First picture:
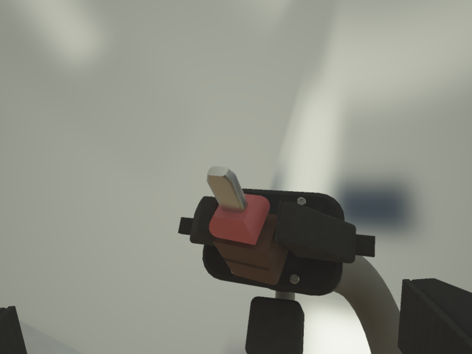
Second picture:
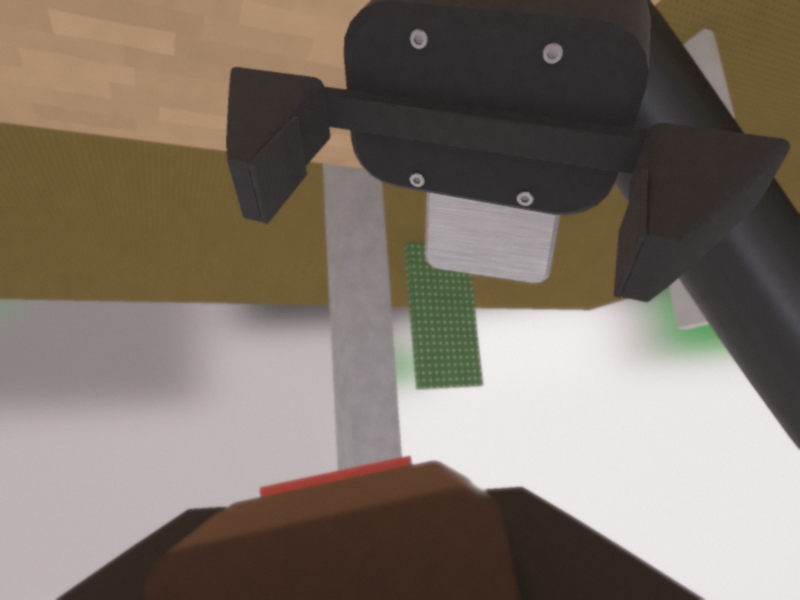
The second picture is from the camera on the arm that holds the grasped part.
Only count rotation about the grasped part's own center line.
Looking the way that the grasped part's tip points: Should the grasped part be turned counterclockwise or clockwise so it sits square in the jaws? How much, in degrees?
7.4° clockwise

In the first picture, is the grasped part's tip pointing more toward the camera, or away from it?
toward
